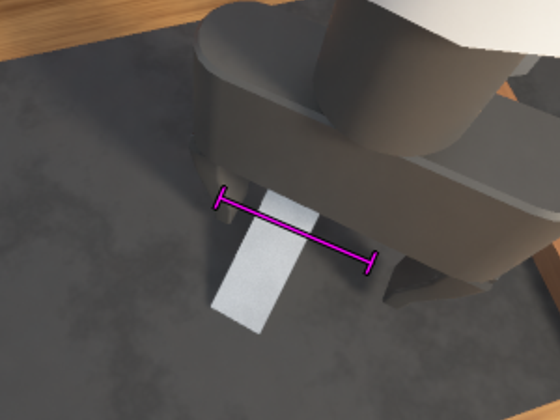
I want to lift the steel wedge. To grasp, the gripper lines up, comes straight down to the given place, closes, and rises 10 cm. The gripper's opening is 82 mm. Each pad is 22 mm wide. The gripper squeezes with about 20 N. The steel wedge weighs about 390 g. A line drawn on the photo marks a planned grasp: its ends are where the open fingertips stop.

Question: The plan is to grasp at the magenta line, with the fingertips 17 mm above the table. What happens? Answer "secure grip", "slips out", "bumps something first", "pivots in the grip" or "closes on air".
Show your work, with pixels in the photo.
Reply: Open fingertips: (219, 197) and (371, 263)
Way in: clear.
The fingers overlap it by 23 mm from their tips.
Width at the pads: 26 mm
Once gripped, the pads press on it head-on.
Weight: about 390 g
Center of mass: (280, 230), 4 mm horizontally from the middle of where it's gripped
The pads can hold that.
Answer: secure grip
